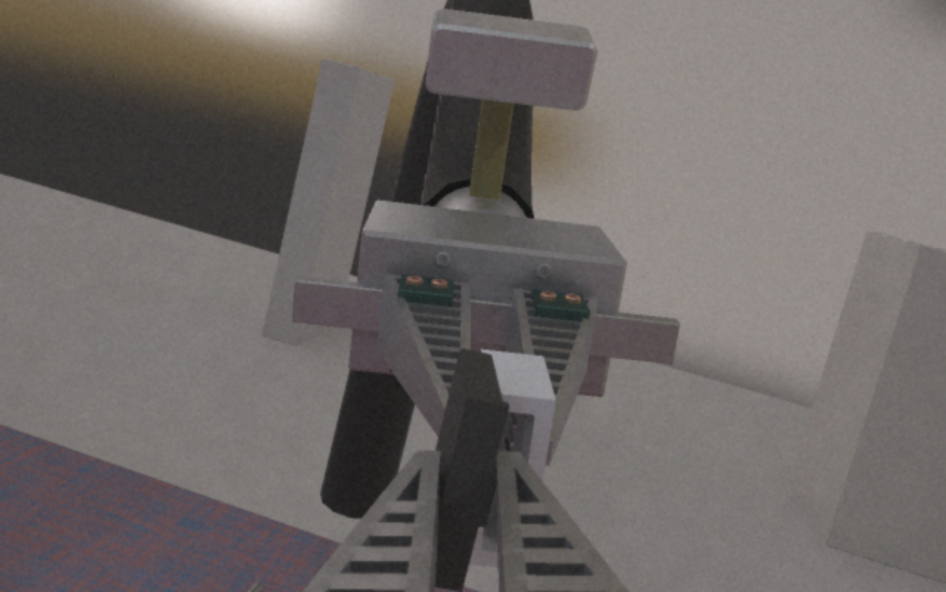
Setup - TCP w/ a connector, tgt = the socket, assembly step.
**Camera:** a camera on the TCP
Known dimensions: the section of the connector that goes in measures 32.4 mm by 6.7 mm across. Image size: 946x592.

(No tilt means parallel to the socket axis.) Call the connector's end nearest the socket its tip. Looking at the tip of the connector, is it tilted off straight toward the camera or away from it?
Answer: Away
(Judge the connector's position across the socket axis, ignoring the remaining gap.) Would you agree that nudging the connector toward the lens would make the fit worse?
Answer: Yes
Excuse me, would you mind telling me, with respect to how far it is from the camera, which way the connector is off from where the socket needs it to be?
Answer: Too near the camera
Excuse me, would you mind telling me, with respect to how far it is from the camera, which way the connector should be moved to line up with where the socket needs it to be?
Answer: Farther from the camera
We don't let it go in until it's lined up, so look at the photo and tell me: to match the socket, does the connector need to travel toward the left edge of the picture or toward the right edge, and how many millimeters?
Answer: Toward the right edge, 9.3 mm
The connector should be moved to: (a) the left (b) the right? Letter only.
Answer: b
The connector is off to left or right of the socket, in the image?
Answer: Left
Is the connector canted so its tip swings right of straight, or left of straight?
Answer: Left
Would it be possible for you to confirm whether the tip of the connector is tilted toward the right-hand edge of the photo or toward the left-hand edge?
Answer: It is tilted toward the left-hand edge.
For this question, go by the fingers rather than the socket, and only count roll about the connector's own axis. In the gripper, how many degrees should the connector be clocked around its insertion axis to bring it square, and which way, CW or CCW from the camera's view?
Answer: 13° CCW
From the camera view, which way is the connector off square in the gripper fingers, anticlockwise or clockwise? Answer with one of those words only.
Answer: clockwise
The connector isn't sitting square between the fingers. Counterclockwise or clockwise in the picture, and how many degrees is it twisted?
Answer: Clockwise, 13°
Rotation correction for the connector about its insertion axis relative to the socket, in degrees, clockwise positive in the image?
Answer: -6
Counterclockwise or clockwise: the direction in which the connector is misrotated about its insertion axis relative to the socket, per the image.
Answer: clockwise
